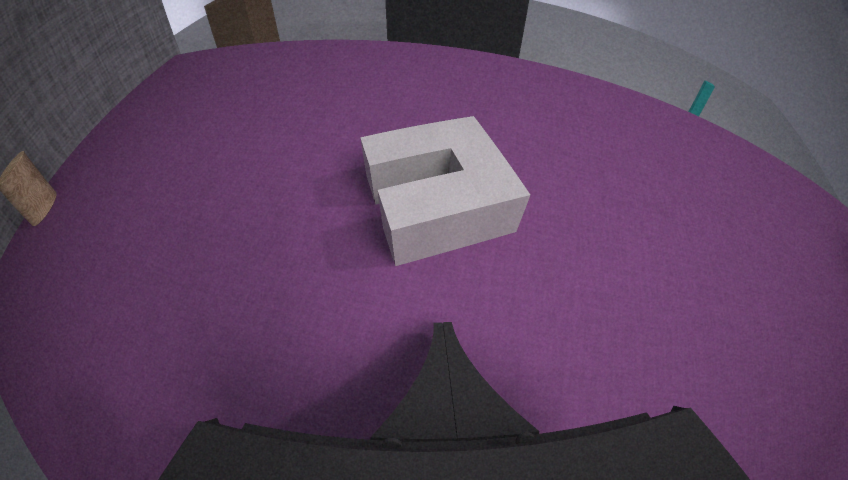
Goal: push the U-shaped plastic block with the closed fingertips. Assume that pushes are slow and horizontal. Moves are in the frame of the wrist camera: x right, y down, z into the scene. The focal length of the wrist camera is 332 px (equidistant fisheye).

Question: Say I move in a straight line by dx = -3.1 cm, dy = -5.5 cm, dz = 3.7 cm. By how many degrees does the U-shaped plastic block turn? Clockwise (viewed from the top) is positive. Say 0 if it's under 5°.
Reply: 26

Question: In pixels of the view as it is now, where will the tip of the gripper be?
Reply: (383, 218)

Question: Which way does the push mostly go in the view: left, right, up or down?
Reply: up
